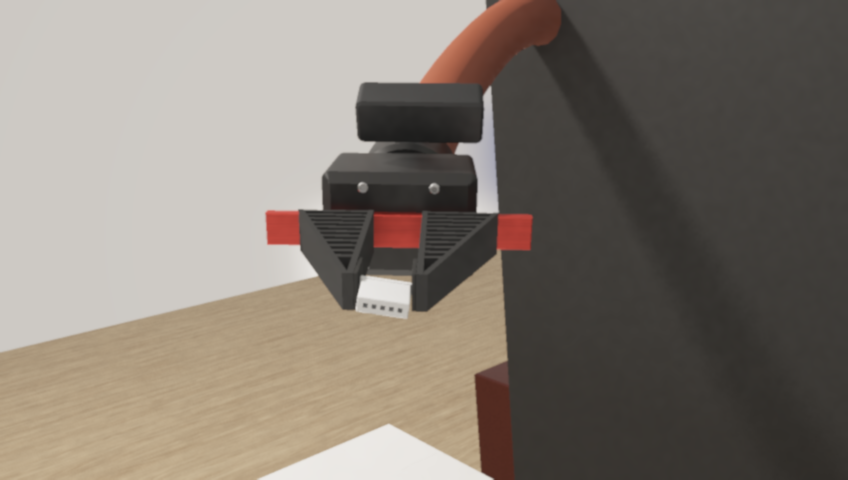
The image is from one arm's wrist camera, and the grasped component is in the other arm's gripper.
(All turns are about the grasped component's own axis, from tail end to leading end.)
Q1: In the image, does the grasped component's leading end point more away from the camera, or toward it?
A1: Toward
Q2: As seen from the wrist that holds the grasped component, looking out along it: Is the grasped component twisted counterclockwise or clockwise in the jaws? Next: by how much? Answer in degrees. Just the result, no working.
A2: 8 deg counterclockwise
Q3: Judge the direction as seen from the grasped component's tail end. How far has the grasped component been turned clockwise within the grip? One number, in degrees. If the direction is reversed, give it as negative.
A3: -8
